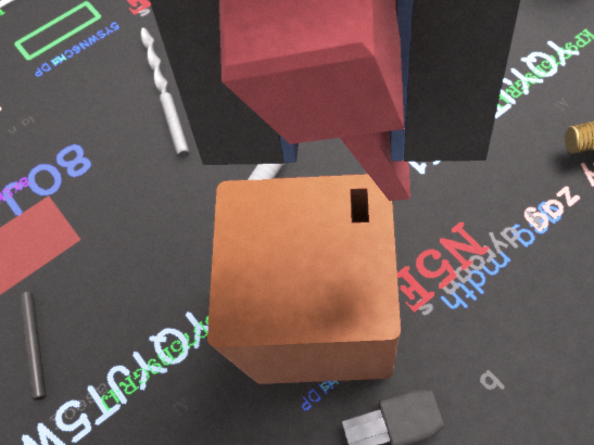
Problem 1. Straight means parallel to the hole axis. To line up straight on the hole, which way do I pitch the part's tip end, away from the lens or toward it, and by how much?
Toward the lens, 17°
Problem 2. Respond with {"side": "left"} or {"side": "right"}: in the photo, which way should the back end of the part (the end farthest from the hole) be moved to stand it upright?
{"side": "right"}
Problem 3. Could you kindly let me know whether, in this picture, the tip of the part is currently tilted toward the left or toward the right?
The tip is tilted toward the right.
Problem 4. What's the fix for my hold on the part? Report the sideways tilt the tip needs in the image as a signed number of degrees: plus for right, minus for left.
-12°
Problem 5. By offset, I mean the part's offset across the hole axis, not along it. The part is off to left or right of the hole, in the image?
Right
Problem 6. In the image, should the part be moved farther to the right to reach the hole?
No
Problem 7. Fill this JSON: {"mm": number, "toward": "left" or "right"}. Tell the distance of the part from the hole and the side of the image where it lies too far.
{"mm": 10, "toward": "right"}
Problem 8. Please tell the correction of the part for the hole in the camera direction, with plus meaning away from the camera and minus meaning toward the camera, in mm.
+15 mm
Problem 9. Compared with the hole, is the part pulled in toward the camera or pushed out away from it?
Pulled in
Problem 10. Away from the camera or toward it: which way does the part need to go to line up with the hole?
away
